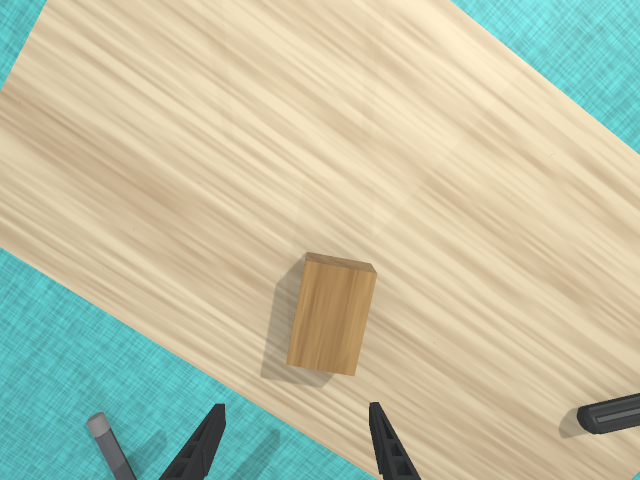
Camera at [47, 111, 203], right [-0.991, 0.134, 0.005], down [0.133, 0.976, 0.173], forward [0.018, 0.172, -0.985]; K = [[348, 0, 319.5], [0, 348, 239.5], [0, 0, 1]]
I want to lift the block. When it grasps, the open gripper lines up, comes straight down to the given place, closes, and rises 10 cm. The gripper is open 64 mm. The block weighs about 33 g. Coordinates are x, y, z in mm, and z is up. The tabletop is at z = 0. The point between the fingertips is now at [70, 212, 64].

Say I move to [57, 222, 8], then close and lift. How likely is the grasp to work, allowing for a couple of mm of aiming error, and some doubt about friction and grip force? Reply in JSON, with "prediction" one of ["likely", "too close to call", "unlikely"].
{"prediction": "unlikely"}
